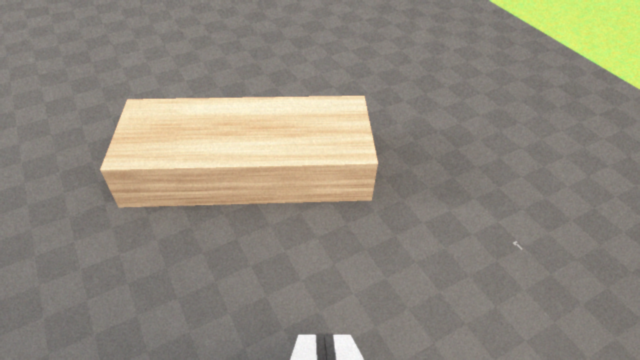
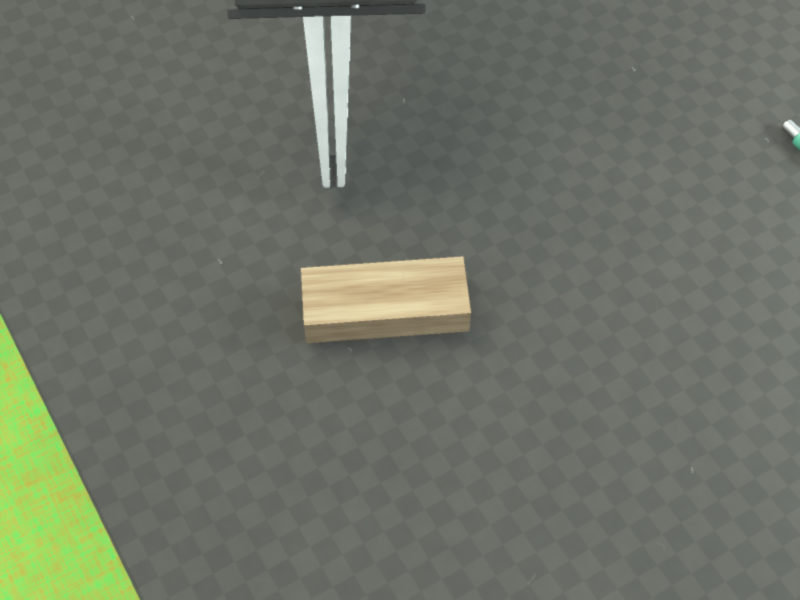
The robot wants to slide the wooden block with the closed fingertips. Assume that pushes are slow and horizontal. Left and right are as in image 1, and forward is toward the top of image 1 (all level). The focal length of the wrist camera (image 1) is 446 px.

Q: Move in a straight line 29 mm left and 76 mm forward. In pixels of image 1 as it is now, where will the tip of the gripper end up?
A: (247, 151)

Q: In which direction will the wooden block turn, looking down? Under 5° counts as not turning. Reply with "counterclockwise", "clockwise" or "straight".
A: straight

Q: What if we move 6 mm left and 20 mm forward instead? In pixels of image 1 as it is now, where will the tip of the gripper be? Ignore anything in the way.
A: (303, 282)
